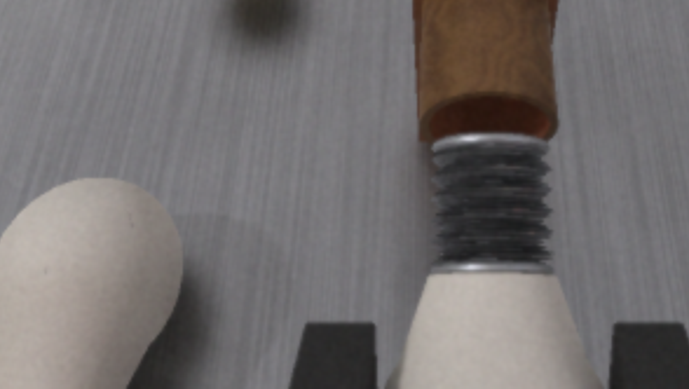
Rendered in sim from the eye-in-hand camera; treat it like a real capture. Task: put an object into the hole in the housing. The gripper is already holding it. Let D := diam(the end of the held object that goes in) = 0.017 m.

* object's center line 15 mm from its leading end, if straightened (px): (494, 252)
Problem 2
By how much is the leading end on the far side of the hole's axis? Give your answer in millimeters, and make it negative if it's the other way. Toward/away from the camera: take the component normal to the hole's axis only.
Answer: -4.9
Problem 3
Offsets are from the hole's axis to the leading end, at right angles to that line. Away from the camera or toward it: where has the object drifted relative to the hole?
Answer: Toward it
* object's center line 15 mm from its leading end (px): (492, 260)
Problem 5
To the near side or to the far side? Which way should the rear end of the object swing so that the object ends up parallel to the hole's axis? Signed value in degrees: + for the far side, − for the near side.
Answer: -16
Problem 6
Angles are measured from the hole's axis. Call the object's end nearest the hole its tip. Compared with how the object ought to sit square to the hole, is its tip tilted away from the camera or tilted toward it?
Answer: Toward it
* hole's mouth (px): (488, 126)
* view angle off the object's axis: 80°
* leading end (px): (490, 143)
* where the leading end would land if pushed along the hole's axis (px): (489, 110)
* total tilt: 16°
